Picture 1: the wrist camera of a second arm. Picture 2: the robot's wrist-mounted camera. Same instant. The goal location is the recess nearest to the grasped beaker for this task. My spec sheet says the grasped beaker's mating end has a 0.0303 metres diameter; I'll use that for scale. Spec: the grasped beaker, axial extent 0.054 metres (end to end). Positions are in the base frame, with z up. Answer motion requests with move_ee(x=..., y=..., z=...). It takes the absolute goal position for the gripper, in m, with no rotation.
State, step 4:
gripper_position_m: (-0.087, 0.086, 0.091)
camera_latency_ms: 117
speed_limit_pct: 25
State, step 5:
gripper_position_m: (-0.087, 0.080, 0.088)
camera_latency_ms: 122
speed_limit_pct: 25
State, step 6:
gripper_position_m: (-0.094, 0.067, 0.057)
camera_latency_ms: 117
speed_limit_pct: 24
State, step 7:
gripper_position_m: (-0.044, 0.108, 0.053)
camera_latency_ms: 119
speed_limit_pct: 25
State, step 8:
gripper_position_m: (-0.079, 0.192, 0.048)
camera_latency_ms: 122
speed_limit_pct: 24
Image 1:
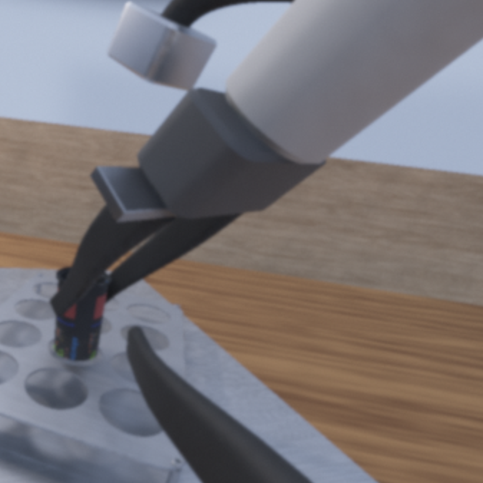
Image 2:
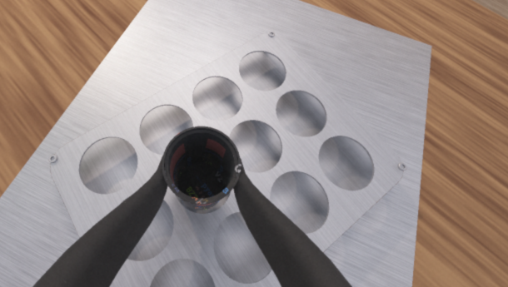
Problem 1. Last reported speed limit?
24%

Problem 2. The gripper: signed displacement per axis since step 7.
(-0.035, 0.084, -0.005)
